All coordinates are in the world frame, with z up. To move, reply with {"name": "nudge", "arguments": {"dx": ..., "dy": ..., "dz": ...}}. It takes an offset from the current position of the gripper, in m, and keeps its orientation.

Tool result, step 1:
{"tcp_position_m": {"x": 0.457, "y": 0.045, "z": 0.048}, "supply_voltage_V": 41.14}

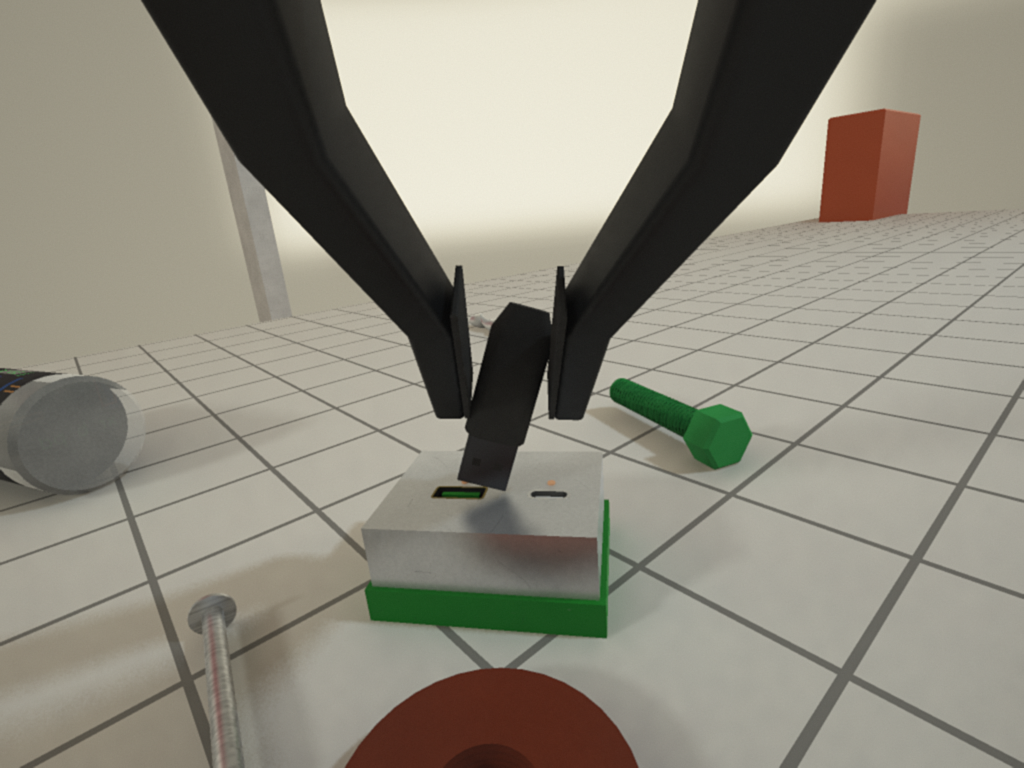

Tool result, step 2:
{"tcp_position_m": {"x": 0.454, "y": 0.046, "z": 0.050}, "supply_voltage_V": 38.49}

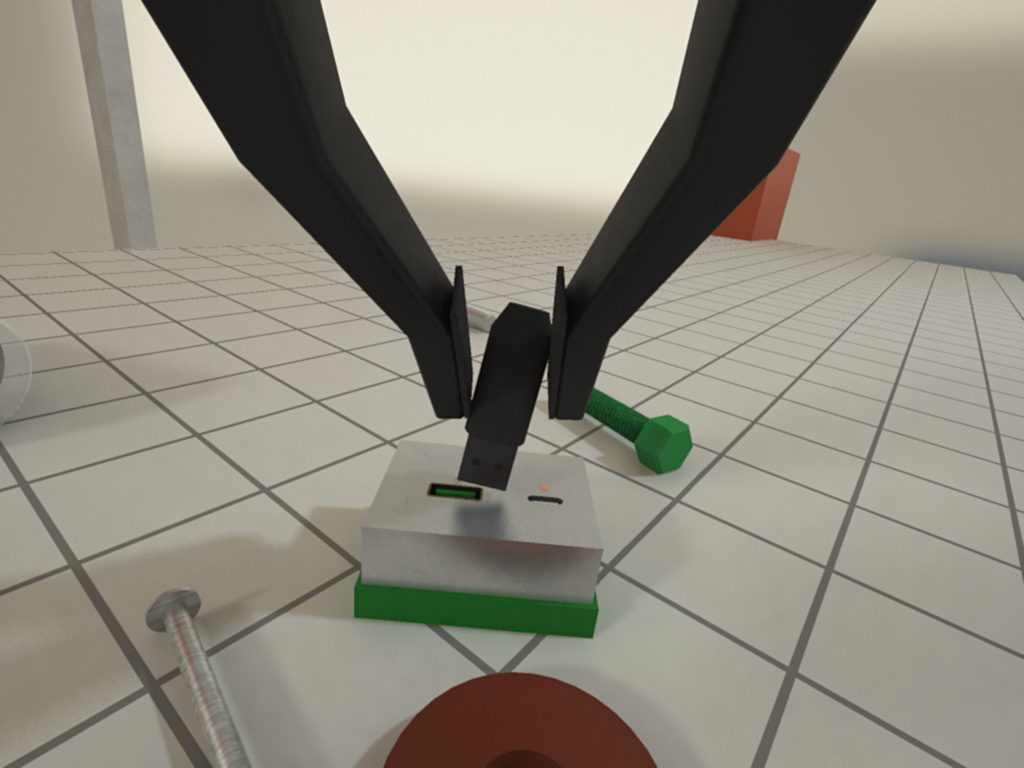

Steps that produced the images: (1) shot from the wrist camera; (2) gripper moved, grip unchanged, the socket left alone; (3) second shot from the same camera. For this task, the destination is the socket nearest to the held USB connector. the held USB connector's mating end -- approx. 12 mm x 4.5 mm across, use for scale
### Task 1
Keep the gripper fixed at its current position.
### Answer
{"name": "nudge", "arguments": {"dx": 0.000, "dy": 0.000, "dz": 0.000}}

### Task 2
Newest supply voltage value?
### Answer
38.49 V

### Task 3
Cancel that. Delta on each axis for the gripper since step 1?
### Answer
{"x": -0.003, "y": 0.001, "z": 0.002}

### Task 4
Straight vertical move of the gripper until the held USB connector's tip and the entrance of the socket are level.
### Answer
{"name": "nudge", "arguments": {"dx": 0.000, "dy": 0.000, "dz": -0.004}}
